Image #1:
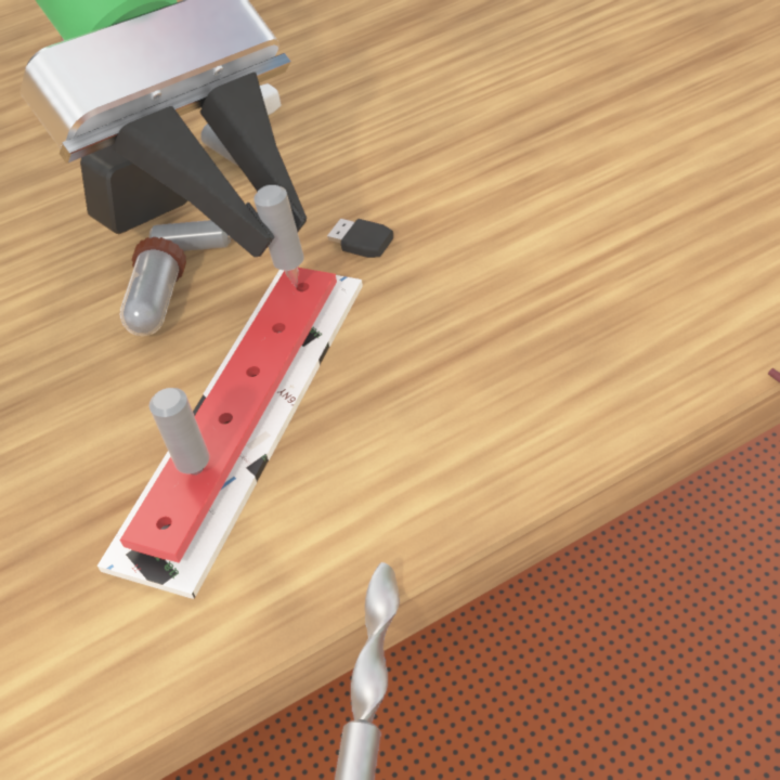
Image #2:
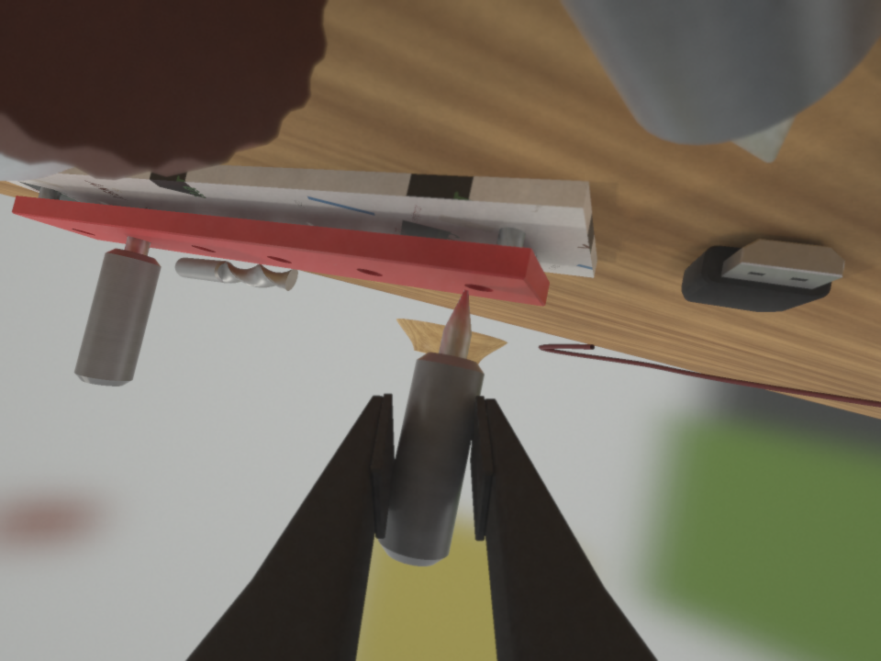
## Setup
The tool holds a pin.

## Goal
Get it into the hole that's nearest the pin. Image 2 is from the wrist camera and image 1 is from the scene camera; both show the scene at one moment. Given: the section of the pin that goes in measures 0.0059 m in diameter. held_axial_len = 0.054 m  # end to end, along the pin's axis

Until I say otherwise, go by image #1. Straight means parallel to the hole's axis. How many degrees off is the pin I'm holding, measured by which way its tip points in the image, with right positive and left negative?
1.9°
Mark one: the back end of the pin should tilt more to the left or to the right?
right
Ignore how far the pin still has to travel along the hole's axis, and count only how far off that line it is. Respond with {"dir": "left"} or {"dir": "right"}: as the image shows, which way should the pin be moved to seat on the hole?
{"dir": "right"}
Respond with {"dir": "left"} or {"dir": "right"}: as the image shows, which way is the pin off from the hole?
{"dir": "left"}
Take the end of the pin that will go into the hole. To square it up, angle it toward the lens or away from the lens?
Away from the lens
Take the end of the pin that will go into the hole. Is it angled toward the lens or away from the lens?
Toward the lens
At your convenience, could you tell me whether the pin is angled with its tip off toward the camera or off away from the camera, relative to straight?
Toward
